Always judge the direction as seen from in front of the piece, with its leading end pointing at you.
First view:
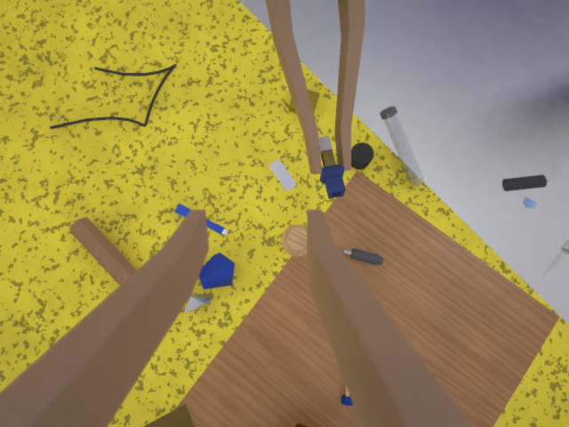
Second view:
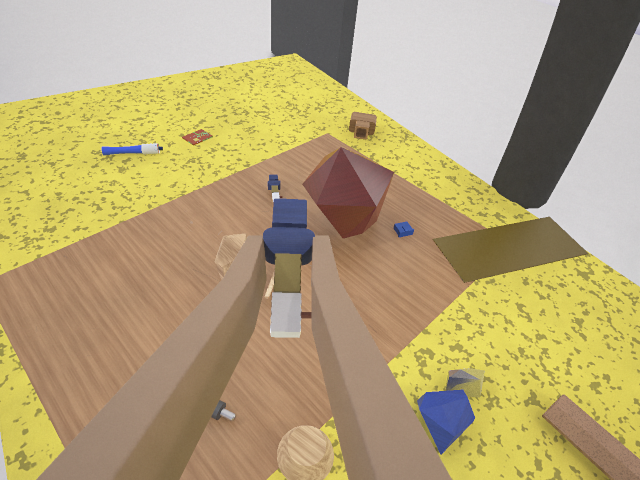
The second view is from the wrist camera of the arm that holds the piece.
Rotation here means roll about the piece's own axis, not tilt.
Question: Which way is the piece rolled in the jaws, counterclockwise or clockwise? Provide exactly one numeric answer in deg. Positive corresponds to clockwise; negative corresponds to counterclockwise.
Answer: -4.6

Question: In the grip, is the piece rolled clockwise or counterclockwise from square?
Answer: counterclockwise

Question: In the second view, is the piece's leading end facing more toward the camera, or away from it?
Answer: away
